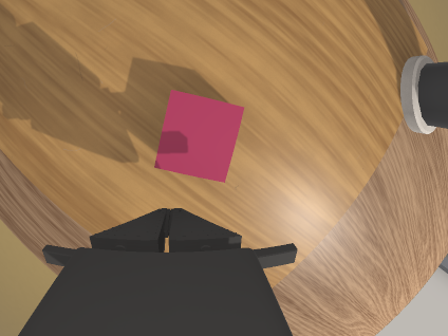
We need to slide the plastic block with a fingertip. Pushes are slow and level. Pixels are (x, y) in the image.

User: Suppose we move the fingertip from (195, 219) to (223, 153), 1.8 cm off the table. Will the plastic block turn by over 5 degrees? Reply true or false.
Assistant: true
